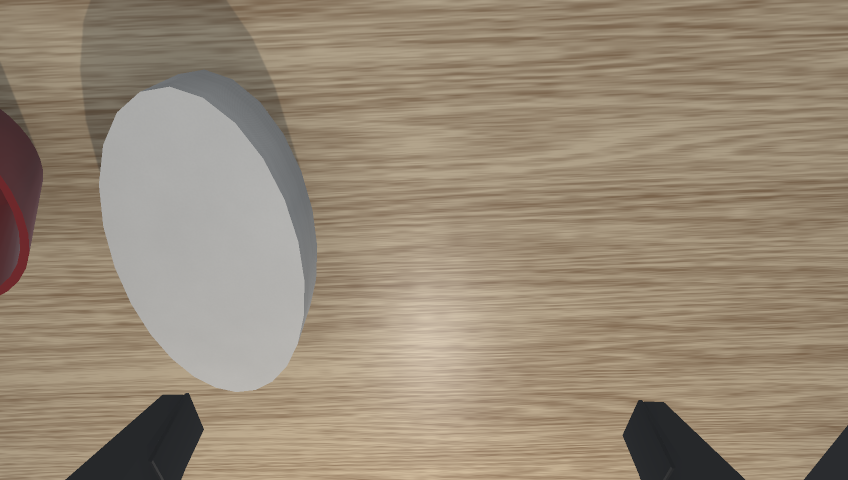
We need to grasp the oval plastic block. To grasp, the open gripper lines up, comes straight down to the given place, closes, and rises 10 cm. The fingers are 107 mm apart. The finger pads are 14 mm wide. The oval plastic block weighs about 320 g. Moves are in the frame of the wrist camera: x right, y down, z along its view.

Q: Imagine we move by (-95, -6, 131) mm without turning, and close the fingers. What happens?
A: It's held firmly, and lifts cleanly.

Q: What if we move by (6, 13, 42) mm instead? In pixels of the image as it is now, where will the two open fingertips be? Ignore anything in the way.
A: (277, 400) and (588, 405)

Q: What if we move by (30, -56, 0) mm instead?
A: (320, 184) and (751, 193)

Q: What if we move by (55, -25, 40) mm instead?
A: (422, 290) and (736, 295)

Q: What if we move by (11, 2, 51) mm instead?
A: (300, 362) and (594, 366)

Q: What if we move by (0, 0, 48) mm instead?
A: (267, 358) and (566, 363)
